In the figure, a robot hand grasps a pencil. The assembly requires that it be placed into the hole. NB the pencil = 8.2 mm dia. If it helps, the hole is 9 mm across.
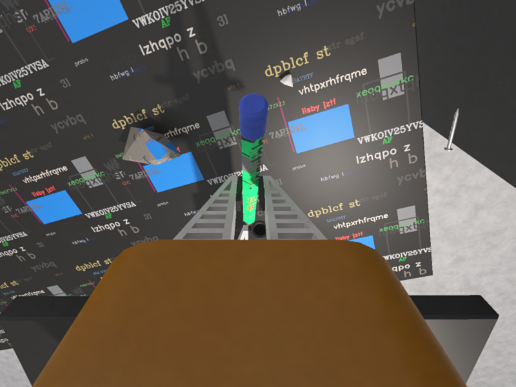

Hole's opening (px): (260, 229)
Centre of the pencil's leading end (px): (248, 225)
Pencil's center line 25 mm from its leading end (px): (248, 216)
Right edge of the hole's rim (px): (266, 229)
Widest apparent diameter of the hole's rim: 12 px
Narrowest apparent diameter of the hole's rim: 12 px
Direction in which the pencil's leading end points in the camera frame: [-0.02, 0.36, 0.93]
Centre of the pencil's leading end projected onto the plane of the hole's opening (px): (248, 225)
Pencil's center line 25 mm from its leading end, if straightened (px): (248, 215)
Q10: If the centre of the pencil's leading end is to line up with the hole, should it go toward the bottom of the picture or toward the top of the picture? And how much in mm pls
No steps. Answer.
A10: 3 mm down
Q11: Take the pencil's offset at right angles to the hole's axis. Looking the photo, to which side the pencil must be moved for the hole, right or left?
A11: Right
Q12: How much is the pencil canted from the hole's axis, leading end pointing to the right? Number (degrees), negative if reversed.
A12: -1
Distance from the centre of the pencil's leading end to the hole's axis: 9 mm
